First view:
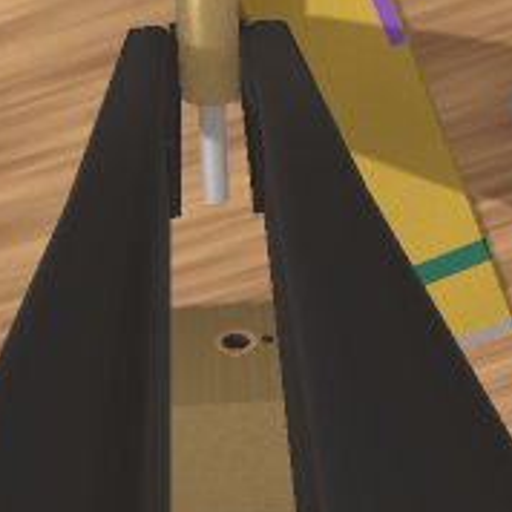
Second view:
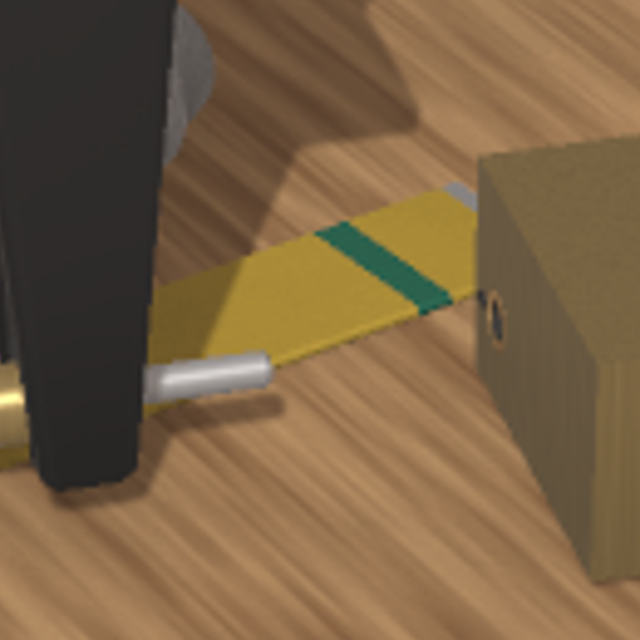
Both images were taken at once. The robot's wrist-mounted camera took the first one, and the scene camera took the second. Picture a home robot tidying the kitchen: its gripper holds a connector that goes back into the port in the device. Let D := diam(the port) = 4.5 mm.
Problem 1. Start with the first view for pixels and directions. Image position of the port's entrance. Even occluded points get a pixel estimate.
(235, 341)
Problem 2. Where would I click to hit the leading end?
(216, 201)
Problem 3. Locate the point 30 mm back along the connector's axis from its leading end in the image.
(207, 16)
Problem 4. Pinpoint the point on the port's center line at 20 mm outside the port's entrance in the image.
(231, 237)
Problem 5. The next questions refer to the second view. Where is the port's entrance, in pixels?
(496, 321)
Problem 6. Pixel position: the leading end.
(269, 368)
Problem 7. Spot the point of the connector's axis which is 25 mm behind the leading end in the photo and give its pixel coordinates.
(43, 399)
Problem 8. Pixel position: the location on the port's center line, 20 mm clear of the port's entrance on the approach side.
(319, 345)
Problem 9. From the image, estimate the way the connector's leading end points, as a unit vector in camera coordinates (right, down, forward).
[0.97, -0.16, 0.17]
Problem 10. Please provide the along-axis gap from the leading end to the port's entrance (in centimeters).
2.60 cm
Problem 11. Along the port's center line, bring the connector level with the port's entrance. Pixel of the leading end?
(501, 336)
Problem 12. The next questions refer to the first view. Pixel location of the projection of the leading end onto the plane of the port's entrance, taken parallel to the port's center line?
(223, 339)
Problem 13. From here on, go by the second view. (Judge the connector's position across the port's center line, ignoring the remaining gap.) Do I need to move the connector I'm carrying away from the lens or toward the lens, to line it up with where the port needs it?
I need to move it away from the lens.
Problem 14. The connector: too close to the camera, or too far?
Too close
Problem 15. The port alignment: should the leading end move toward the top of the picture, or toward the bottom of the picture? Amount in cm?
Up, 0.17 cm
